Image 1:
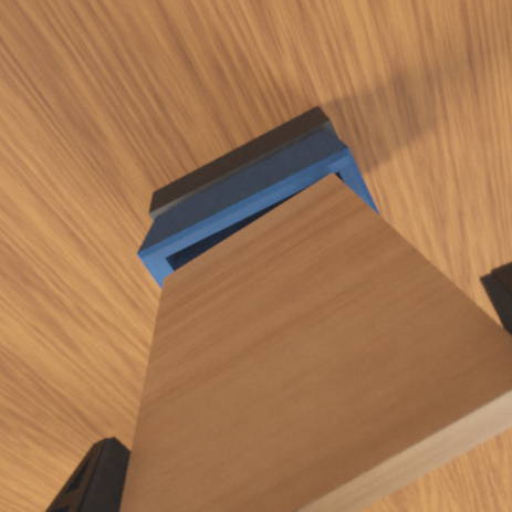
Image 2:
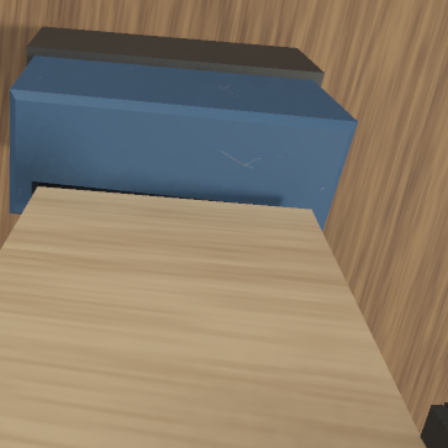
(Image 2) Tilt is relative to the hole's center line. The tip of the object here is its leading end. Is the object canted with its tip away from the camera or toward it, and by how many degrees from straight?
Tip away from the camera, 3°
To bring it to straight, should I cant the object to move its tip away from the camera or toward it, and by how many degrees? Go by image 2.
Tip toward the camera, 3°
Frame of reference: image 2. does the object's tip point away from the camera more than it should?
yes
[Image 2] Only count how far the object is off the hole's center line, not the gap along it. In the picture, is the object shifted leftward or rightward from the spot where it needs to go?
It's shifted rightward.
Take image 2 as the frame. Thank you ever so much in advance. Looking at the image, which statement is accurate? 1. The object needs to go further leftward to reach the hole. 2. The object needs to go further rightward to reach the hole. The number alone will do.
1
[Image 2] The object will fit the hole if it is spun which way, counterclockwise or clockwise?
clockwise
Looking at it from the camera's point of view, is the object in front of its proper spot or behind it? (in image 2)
front
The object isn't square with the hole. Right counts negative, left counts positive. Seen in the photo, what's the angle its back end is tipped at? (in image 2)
4°
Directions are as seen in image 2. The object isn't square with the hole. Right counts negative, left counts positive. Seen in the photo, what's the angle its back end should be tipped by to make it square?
-4°
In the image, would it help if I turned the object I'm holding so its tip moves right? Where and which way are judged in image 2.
No
